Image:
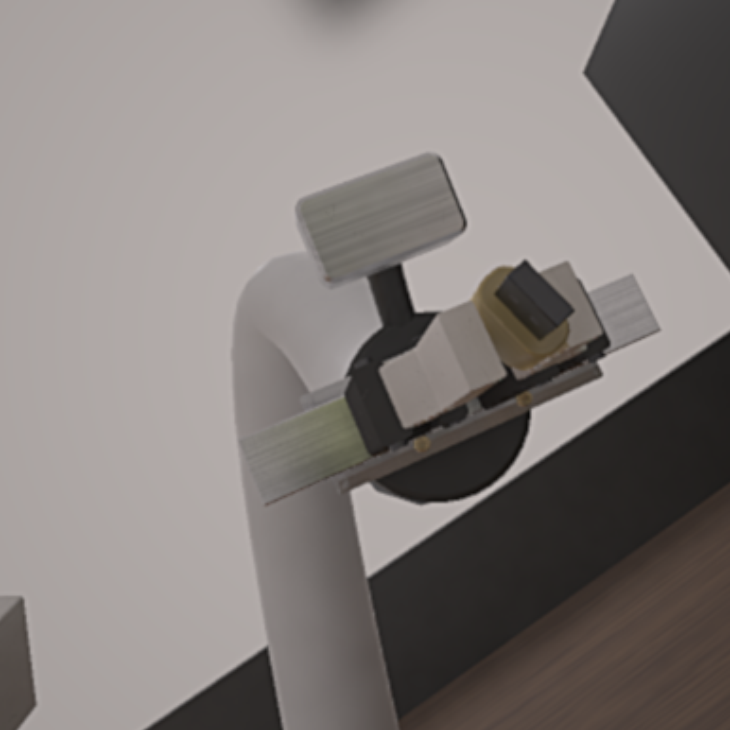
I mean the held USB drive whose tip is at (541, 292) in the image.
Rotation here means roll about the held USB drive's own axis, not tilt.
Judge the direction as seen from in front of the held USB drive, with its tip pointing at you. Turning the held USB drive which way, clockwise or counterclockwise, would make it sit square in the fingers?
Clockwise
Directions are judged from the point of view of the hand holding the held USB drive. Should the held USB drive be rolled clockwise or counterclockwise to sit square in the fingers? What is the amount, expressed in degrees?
Counterclockwise, 19.8 deg
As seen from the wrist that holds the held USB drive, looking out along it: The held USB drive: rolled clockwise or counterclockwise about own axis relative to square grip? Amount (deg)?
Clockwise, 19.8 deg
